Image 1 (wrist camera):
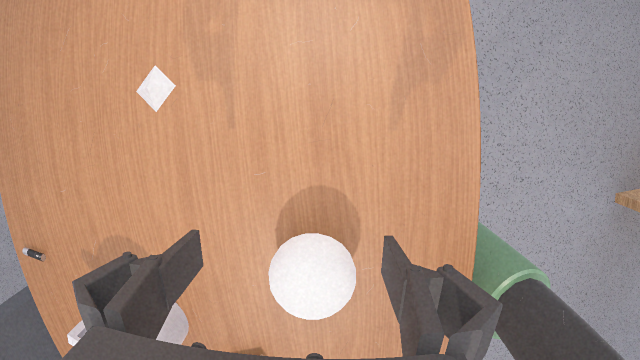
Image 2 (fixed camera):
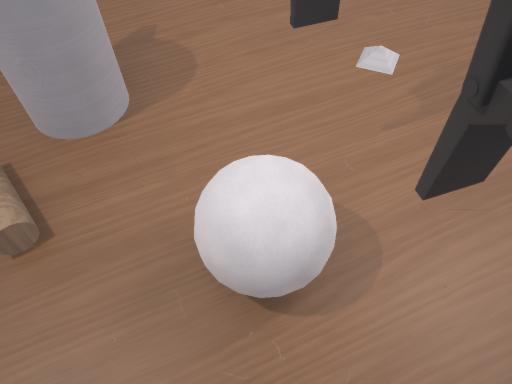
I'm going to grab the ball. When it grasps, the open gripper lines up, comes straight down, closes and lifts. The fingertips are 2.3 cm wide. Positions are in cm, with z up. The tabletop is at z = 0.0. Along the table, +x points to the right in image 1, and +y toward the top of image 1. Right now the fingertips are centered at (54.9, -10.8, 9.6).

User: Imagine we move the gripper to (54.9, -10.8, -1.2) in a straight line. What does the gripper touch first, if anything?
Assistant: The table
